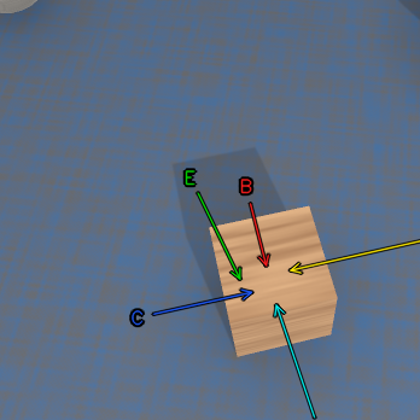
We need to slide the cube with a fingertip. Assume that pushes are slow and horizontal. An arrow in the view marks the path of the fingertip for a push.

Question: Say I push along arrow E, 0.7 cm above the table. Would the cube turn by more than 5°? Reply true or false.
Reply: true

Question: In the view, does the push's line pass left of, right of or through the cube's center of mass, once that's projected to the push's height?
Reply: Left of it

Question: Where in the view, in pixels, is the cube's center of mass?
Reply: (272, 283)

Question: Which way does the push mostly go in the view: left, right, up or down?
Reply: down

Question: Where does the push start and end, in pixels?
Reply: From (197, 192) to (239, 278)
